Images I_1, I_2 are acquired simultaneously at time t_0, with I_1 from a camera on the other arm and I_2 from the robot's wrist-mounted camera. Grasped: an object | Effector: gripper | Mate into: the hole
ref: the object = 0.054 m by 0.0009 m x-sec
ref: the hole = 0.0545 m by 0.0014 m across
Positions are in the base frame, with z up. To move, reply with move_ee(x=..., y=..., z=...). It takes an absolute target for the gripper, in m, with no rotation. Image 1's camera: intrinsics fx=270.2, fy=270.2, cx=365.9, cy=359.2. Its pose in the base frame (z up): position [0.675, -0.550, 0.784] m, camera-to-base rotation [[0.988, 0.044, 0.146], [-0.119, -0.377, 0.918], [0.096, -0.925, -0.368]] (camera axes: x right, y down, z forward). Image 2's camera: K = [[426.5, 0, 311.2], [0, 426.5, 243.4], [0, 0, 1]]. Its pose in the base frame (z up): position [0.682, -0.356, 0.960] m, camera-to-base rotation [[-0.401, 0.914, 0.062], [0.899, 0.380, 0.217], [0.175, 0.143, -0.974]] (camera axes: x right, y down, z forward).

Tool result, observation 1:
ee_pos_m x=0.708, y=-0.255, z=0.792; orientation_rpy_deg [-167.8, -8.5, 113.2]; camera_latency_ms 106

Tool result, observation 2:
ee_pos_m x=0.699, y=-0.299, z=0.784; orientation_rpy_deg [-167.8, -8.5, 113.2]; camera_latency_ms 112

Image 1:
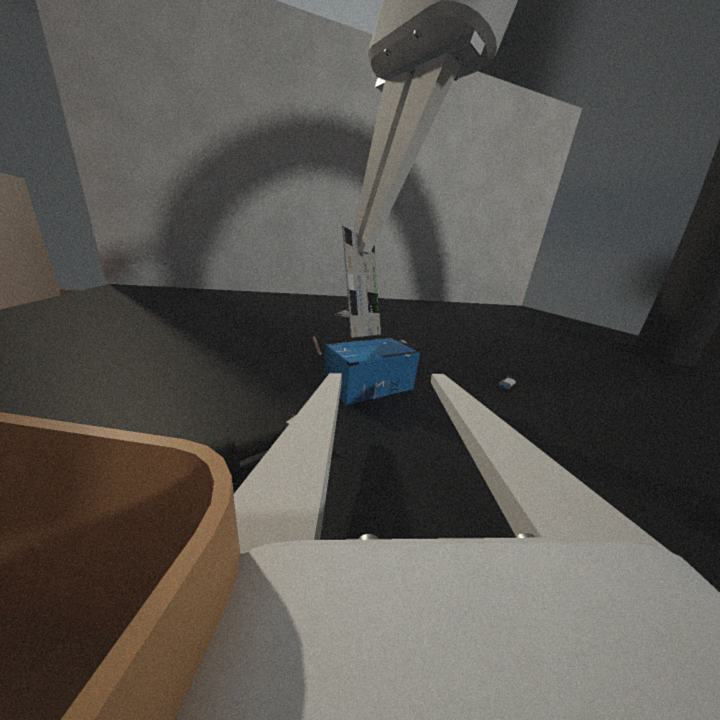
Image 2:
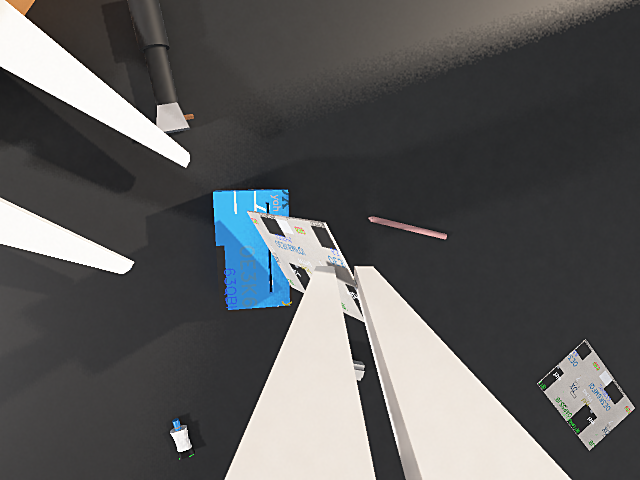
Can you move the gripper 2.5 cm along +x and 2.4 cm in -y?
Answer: move_ee(x=0.724, y=-0.323, z=0.784)
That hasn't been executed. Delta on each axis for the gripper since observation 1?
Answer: x=-0.009, y=-0.044, z=-0.008
